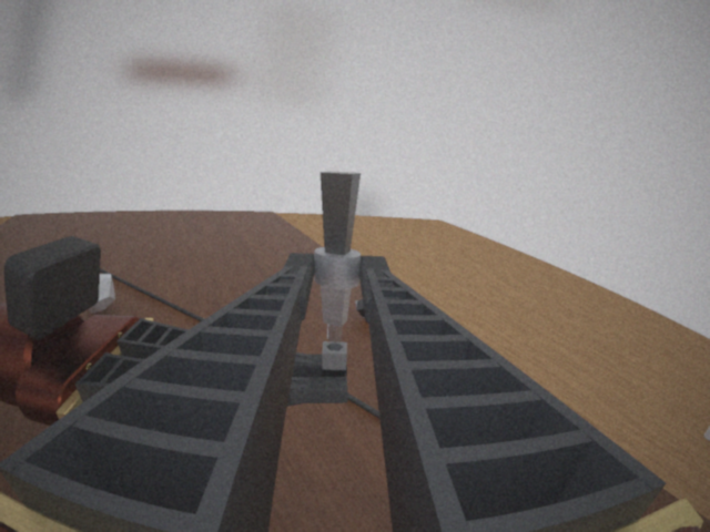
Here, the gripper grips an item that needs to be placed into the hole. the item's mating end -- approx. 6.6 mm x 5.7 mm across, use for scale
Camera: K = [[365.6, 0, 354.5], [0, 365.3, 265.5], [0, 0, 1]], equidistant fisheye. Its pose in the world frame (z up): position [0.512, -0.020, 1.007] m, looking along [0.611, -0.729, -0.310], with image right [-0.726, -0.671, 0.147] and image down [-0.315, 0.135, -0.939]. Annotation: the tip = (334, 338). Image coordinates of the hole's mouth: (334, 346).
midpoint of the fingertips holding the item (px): (337, 264)
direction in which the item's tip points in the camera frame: [-0.05, 0.95, 0.31]
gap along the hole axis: 8 mm
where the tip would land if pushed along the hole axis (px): (334, 355)
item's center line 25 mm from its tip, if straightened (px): (336, 282)

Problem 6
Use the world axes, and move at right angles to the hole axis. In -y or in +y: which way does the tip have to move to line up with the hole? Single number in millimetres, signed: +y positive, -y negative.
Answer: -5

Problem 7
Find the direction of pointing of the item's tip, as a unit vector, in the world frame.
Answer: [-0.07, -0.06, -1.00]

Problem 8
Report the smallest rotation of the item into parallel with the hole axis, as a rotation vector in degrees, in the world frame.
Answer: [0, 0, 0]

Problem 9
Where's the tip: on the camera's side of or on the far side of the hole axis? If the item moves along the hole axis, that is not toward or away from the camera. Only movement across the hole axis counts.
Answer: camera's side

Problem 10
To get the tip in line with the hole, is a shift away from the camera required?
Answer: yes

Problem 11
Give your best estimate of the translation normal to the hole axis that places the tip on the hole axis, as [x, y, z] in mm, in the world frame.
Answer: [5.0, -5.3, 0.0]

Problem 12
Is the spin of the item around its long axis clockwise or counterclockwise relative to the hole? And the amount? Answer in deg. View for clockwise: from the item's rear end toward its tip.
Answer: Hard to tell from this view: somewhere between 46 degrees clockwise and 13 degrees clockwise. I'd look again from closer, or from another side.
